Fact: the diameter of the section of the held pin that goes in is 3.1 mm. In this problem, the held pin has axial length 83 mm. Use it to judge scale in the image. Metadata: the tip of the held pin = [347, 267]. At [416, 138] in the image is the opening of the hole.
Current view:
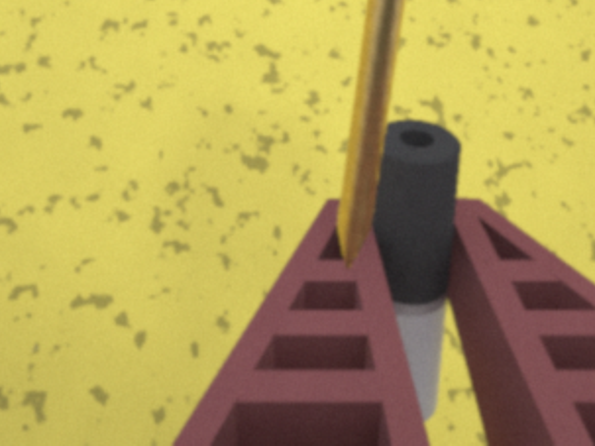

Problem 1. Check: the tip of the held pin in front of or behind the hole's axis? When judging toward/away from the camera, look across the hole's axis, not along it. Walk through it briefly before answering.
Tip at [347, 267], hole at [416, 138]
Gap along the axis ≈ 2.0 mm
Pushed straight in, it lands at [347, 284]
Its miss has a component of 150.1 px toward the viewer
Scale that way ≈ 5.05 px/mm
Offset = 150.1 / 5.05 = 29.7 mm
Answer: In front
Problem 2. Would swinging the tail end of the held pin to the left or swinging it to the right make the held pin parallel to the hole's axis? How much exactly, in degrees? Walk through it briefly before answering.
Tip at [347, 267]
20 mm back along its center line: [375, 76]
If it were straight, that would be at [356, 73]
The difference has a component of 18.7 px to the right
At about 11.75 px/mm, that's 18.7 / 11.75 = 1.6 mm
Its tail end leans asin(1.6 / 20) = 5° that way, so its tip points to the left
Answer: Left, 5 deg
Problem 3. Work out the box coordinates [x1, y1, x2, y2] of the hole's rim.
[399, 130, 434, 147]
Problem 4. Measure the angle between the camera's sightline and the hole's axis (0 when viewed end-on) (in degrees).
61 deg
